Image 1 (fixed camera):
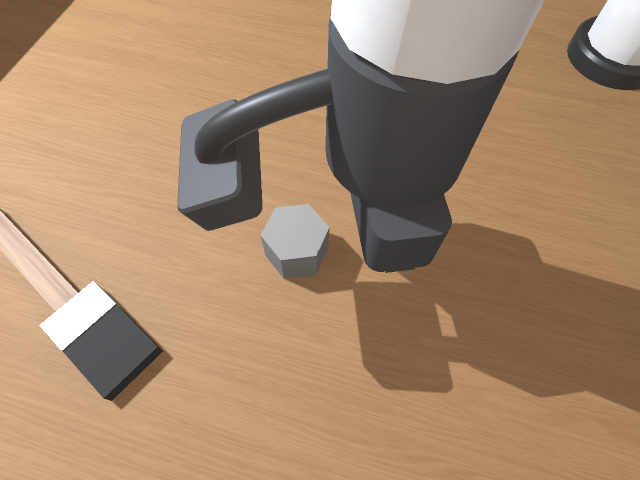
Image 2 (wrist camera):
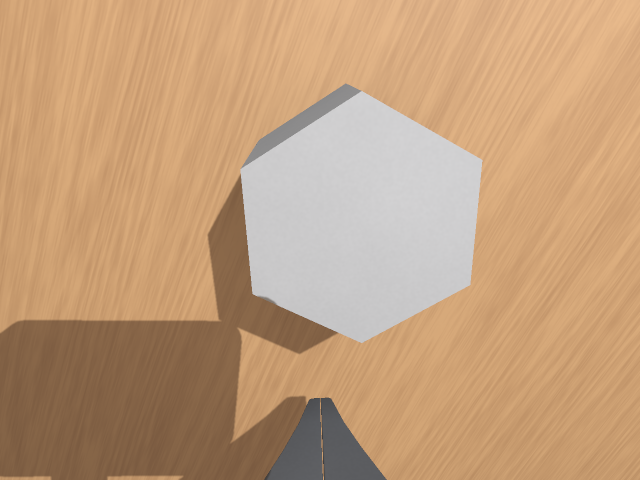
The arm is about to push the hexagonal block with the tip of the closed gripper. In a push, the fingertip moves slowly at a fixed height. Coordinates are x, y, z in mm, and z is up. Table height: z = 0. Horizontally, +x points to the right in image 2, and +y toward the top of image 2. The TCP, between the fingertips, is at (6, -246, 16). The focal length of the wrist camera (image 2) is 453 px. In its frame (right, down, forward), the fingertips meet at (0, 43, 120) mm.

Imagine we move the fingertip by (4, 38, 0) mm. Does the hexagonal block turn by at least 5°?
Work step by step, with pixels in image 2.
The push goes from (320, 403) to (339, 270).
In image 2, it goes mostly up.
The center of mass is at (353, 204).
The push's line passes through the center of mass.
Pushing up, through the center of mass, slides it with almost no turn.
Answer: No.
